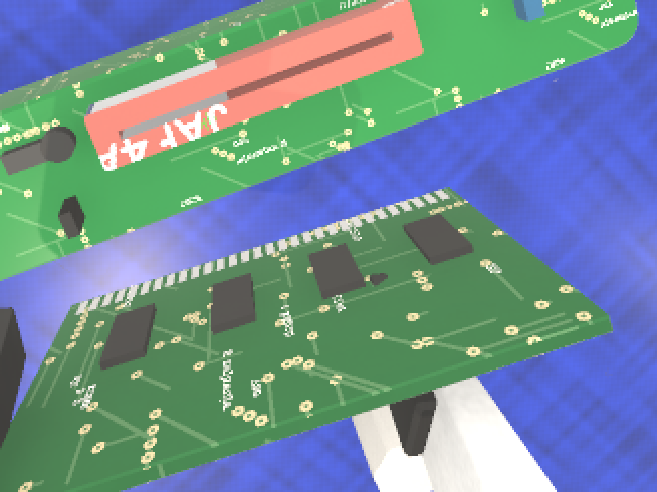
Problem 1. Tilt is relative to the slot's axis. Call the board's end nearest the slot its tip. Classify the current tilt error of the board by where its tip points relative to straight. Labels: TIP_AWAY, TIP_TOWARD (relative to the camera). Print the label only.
TIP_AWAY
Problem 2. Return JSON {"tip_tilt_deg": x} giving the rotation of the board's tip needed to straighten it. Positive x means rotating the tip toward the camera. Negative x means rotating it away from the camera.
{"tip_tilt_deg": 10.8}
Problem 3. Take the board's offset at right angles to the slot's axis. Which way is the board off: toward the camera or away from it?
Away from the camera, 13.9 mm.
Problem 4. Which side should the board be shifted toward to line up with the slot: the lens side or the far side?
the lens side
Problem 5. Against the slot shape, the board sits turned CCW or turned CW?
CW
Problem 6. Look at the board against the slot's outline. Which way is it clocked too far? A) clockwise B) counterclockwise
A
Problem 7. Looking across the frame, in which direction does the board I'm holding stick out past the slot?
To the left.
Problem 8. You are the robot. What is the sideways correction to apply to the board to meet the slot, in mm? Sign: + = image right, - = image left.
+9.3 mm
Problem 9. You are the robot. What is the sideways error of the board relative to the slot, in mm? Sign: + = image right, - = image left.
-9.3 mm
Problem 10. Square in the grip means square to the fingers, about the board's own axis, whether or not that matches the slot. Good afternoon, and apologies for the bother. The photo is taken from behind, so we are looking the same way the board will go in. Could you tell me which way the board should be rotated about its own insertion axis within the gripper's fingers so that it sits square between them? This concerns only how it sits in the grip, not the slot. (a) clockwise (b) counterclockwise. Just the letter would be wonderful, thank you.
a
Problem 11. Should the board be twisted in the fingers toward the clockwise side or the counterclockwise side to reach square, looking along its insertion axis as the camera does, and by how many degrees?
the clockwise side, 14.4 degrees
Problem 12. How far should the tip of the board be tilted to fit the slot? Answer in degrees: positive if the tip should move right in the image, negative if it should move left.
-1.8°
